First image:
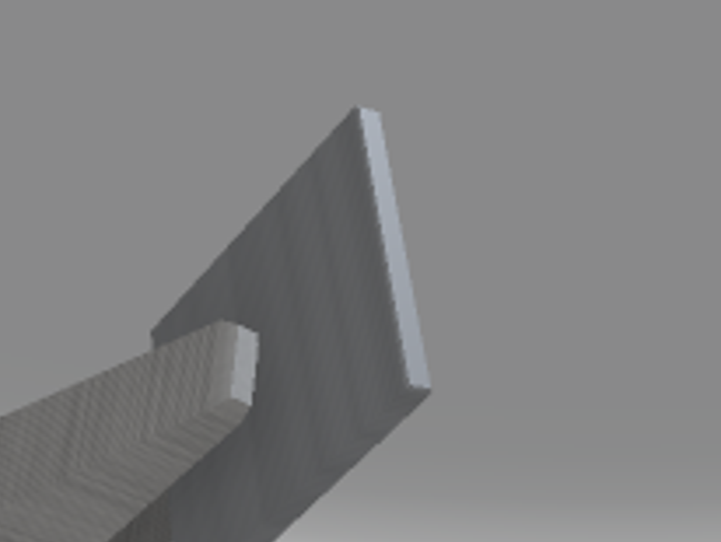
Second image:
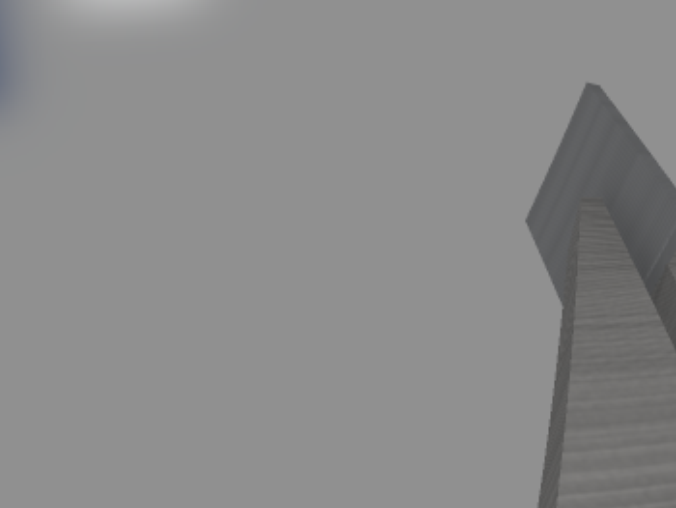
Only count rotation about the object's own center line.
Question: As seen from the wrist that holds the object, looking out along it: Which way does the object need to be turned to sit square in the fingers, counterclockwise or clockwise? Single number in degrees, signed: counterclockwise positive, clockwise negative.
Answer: 13
